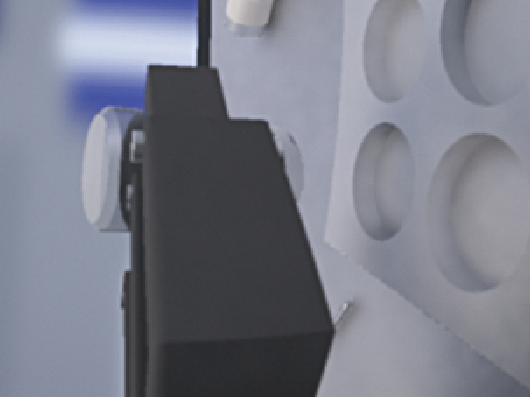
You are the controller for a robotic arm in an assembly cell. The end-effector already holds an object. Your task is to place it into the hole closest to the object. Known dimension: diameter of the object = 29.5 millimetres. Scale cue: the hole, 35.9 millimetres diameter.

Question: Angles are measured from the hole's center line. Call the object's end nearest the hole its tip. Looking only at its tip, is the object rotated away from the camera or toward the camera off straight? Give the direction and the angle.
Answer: Away from the camera, 17°

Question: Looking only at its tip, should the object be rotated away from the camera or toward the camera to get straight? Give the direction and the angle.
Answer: Toward the camera, 17°

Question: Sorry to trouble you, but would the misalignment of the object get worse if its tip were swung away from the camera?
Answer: Yes

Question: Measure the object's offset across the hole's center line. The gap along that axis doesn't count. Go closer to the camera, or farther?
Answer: Closer.
